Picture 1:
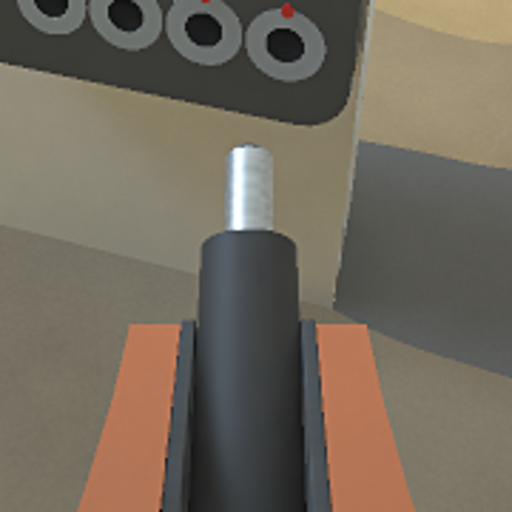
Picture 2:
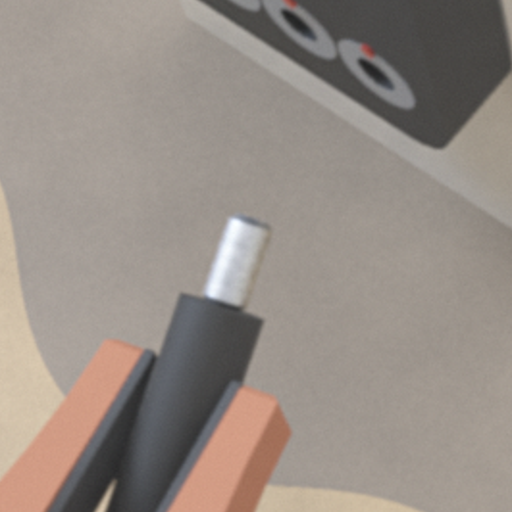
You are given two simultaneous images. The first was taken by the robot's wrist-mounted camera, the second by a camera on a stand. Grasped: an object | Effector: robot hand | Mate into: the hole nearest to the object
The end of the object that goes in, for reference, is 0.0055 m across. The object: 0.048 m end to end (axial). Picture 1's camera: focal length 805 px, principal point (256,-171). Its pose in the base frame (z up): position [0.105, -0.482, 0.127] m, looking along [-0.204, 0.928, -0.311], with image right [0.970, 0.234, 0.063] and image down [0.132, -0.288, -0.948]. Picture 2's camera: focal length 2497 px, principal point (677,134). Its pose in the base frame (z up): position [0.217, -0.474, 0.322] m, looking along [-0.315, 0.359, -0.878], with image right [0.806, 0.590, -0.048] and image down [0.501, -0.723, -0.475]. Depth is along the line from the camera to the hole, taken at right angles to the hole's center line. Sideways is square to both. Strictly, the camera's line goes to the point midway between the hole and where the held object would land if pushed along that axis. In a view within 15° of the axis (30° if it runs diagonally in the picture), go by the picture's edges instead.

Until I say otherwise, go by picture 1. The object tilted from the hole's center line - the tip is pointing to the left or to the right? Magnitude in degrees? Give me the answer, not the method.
Left, 18.7 degrees
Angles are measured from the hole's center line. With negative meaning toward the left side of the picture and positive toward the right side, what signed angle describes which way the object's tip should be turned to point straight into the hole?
+18.7°
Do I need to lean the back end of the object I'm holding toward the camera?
Yes.
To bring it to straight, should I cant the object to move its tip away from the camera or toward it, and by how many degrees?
Tip away from the camera, 19.6°
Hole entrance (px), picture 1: (285,45)
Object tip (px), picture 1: (249,152)
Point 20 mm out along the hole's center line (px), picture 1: (252,133)
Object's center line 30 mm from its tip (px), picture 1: (247,470)
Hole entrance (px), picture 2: (376,74)
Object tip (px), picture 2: (252,218)
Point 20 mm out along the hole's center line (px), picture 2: (269,194)
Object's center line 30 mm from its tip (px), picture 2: (169,460)
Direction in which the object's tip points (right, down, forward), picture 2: [0.31, -0.95, 0.06]
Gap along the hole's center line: 2.35 cm
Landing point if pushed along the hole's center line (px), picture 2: (379,75)
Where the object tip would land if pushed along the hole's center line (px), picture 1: (288,45)
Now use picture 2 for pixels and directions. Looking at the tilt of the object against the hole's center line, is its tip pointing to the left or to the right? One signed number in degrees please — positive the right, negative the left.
-22.6
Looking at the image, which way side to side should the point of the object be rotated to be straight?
Right
